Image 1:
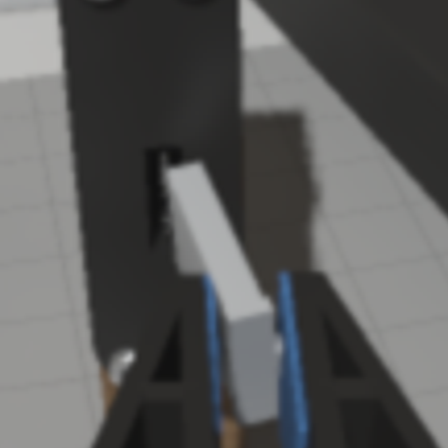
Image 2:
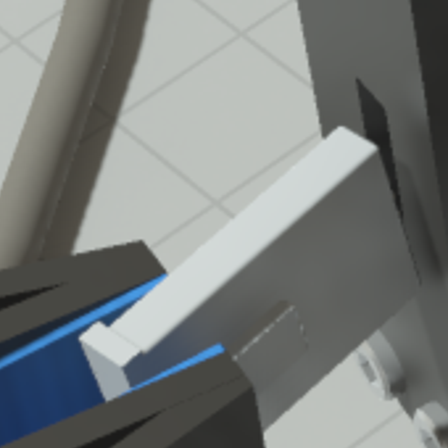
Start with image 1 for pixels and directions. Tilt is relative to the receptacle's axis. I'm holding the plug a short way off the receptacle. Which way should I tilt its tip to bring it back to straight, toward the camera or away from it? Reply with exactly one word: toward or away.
away
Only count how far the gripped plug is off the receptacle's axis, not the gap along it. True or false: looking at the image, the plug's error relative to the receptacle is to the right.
True
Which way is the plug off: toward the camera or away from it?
Away from the camera, 0.9 mm.
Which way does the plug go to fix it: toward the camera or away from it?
Toward the camera, 0.9 mm.
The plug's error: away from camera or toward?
Away from the camera.
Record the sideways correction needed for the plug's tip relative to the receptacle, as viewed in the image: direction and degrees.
Right, 14°
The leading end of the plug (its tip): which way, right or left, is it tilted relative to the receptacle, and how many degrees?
Left, 14°
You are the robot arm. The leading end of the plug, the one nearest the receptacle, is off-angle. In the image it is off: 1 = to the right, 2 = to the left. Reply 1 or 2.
2
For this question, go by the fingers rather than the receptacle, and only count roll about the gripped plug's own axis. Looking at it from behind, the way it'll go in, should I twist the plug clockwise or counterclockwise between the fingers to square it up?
clockwise
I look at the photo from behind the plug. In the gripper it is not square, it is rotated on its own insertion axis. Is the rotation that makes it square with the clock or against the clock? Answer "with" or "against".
with
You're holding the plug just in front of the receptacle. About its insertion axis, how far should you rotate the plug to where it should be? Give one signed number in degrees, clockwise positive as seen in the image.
+3°
